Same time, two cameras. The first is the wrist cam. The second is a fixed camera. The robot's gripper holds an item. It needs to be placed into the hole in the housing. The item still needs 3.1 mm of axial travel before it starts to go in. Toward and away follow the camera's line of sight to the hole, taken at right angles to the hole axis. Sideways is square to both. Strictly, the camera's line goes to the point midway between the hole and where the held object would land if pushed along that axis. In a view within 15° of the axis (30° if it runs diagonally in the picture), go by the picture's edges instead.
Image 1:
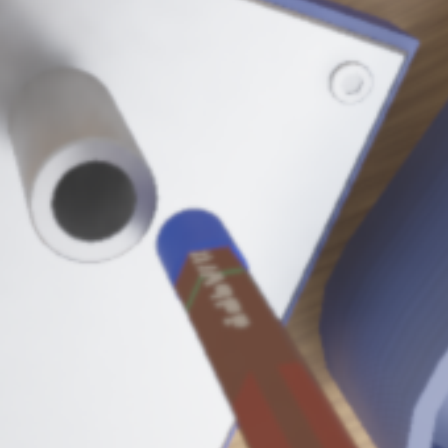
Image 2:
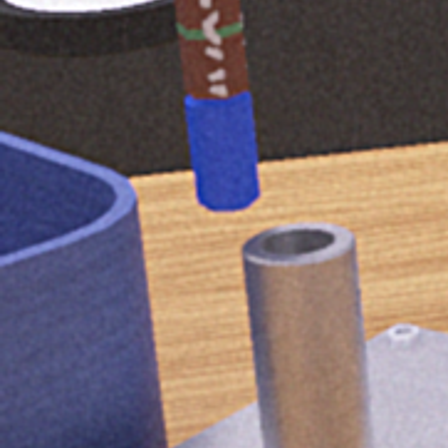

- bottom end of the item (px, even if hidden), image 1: (190, 240)
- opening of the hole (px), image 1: (93, 202)
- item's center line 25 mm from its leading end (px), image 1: (229, 313)
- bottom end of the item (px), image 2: (229, 205)
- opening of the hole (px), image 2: (298, 241)
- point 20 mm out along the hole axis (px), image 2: (282, 87)
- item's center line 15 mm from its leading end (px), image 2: (216, 90)
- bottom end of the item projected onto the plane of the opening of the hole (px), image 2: (232, 228)
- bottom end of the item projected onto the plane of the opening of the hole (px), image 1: (186, 232)

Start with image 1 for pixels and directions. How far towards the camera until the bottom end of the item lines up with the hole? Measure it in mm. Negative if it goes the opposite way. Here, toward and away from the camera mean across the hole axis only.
7.3

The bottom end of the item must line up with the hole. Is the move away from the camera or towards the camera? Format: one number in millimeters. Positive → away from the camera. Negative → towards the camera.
-7.3

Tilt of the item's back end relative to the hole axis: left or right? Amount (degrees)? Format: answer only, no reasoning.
0 degrees
